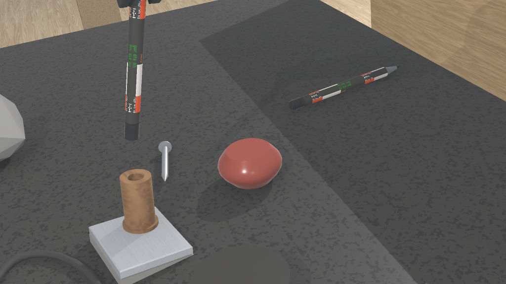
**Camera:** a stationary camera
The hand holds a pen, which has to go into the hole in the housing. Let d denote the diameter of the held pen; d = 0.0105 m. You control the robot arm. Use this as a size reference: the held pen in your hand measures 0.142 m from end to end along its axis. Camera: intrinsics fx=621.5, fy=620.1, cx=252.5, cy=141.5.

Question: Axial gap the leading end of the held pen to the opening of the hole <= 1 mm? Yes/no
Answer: no
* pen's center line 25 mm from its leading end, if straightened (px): [127, 106]
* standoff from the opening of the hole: 2.9 cm
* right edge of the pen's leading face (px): [137, 138]
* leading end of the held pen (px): [131, 138]
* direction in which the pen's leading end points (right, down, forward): [-0.13, 0.89, 0.43]
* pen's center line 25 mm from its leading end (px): [132, 106]
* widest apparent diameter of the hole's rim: 16 px
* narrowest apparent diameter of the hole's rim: 7 px
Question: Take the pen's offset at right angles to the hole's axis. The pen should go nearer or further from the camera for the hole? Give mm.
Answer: Nearer, 3 mm.
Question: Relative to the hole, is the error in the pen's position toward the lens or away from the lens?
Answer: Away from the lens
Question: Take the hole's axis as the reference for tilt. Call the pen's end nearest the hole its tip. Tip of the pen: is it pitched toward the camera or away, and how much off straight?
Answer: Away, 2°
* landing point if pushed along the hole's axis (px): [135, 174]
